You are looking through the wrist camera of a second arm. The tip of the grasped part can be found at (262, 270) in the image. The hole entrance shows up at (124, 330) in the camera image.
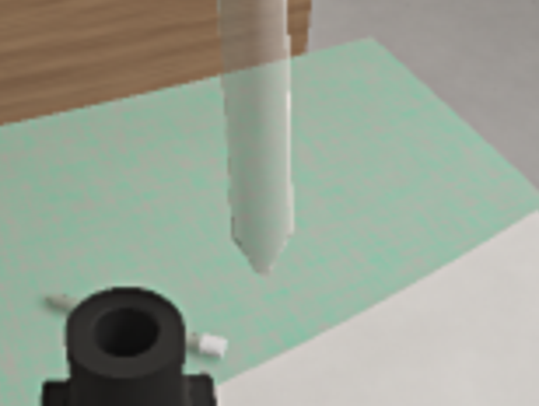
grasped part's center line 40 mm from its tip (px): (252, 17)
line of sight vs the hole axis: 39 deg
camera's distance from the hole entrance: 13.3 cm
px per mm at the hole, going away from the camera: 5.5
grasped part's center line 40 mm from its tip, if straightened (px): (282, 32)
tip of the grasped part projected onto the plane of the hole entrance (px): (260, 294)
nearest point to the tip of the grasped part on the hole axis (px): (123, 307)

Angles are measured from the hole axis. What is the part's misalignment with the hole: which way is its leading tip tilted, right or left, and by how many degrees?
Right, 5 degrees

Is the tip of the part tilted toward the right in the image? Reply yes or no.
yes

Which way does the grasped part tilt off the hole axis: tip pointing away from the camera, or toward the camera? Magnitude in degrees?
toward, 5 deg

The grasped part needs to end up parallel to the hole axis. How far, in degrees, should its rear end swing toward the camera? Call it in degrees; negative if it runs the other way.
5

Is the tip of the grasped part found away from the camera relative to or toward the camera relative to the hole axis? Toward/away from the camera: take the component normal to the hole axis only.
away
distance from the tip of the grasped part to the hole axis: 20.3 mm
